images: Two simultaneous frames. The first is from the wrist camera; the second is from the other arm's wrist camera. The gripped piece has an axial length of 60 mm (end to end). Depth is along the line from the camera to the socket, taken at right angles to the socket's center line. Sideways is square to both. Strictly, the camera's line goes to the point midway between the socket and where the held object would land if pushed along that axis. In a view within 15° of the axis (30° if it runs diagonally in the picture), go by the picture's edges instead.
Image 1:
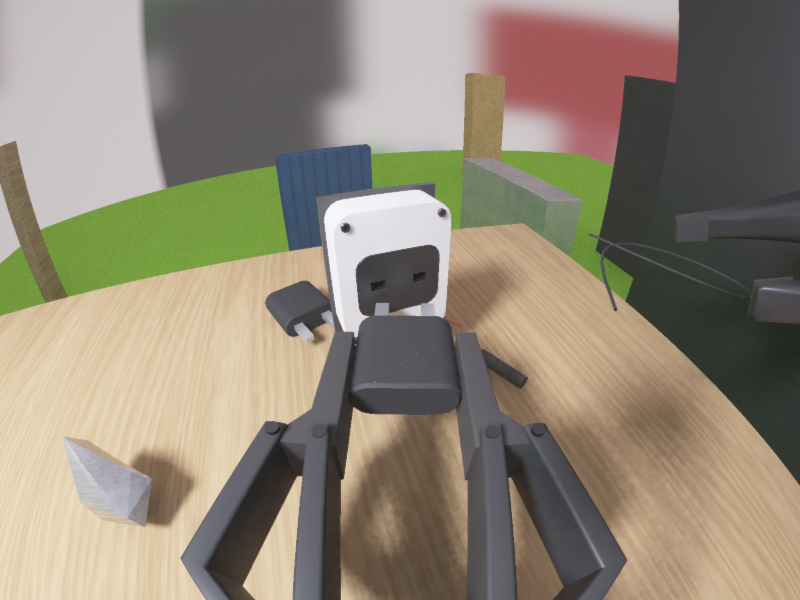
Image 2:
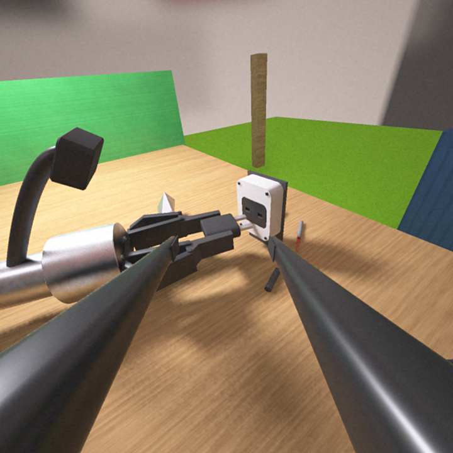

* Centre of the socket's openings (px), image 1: (399, 281)
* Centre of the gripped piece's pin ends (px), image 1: (405, 305)
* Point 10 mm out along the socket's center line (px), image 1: (407, 291)
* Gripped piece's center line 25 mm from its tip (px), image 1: (405, 339)
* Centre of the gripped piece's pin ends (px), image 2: (248, 220)
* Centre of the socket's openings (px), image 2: (253, 212)
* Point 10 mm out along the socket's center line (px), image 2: (248, 215)
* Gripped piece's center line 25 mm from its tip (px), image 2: (230, 225)
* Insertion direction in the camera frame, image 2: [0.77, -0.42, 0.49]
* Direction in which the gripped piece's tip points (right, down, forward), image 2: [0.95, -0.24, 0.20]
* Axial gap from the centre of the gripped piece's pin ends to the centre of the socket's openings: 8.1 mm
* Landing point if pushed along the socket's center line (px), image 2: (253, 218)
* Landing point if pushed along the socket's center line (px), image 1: (399, 297)
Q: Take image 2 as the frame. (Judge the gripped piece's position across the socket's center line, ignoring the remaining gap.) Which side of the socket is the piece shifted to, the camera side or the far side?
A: The far side, 6.6 mm.
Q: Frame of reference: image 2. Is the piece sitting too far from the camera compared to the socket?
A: Yes
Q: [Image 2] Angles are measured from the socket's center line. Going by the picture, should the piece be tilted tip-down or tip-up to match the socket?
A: tip-up
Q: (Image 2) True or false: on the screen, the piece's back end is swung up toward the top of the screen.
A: True
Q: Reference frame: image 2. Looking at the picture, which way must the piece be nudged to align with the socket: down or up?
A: Up
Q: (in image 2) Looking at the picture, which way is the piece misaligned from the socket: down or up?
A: Down
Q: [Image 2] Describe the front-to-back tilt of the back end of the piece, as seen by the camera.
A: Leaning away from the camera
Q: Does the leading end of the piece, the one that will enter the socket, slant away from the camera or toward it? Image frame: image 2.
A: toward
